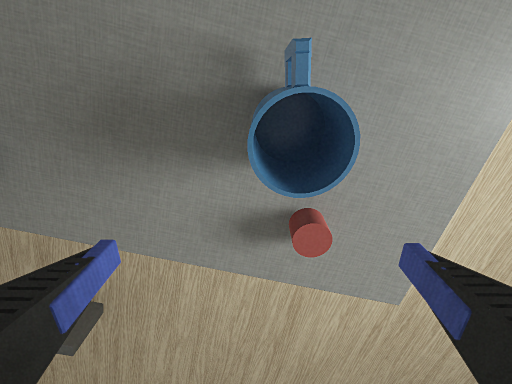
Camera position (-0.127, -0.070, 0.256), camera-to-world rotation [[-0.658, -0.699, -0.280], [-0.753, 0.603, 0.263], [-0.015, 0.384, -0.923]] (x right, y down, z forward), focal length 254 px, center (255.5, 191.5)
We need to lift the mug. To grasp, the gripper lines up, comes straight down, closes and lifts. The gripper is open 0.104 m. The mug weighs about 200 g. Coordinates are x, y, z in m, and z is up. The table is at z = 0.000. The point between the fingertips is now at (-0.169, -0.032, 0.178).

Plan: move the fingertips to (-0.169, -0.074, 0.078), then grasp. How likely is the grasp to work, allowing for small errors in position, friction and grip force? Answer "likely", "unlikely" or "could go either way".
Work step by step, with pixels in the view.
Open fingertips: (229, 131) and (380, 132)
Their height above the table: 0.078 m
Way in: clear.
The fingers overlap it by 0.010 m from their tips.
Width at the pads: 0.073 m
Once gripped, the pads press on it head-on.
Weight: about 200 g
Center of mass: (294, 126), 0.005 m horizontally from the middle of where it's gripped
The pads can hold that.
Answer: likely

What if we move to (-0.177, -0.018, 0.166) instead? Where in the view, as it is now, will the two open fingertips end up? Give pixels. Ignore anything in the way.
(128, 262) and (366, 265)

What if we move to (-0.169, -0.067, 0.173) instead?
(187, 188) and (483, 191)

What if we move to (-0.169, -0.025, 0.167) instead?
(123, 243) and (370, 246)

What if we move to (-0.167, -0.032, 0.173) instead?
(121, 238) and (389, 241)

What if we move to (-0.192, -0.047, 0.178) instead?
(189, 268) and (464, 271)

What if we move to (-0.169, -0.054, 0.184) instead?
(150, 226) and (468, 229)
